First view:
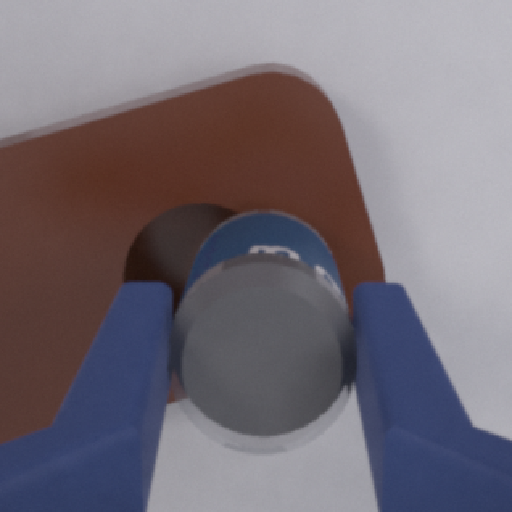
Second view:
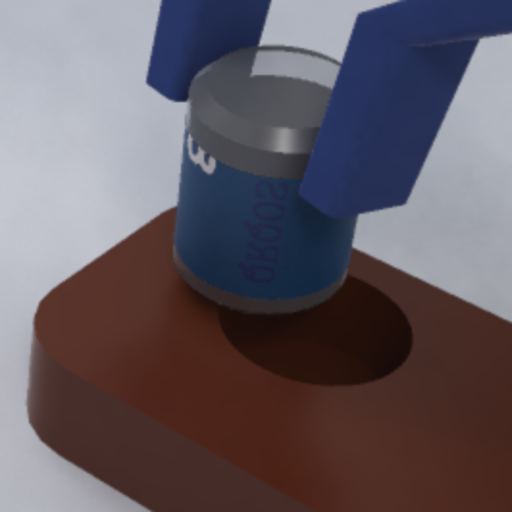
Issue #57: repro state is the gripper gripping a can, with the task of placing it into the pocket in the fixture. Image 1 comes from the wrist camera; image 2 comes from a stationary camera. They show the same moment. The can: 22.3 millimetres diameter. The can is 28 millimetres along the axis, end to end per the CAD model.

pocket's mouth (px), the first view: (200, 279)
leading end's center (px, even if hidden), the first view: (264, 278)
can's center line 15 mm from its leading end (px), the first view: (263, 319)
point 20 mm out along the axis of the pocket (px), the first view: (185, 344)
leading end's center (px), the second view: (258, 269)
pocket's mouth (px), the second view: (314, 323)
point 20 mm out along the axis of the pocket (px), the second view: (343, 191)
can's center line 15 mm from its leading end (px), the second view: (271, 174)
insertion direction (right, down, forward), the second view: [-0.05, 0.79, 0.61]
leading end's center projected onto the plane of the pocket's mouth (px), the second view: (255, 283)
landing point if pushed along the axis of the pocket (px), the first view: (264, 272)
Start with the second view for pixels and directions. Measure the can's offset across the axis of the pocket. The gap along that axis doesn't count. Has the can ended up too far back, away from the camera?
Yes
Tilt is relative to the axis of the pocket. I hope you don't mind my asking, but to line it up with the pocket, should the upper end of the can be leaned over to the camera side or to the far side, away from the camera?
Far side
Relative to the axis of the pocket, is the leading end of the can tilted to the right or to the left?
right
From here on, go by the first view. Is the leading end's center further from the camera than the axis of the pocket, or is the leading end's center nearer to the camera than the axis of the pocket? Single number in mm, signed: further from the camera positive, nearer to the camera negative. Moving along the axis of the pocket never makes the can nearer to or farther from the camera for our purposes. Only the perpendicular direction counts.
-2
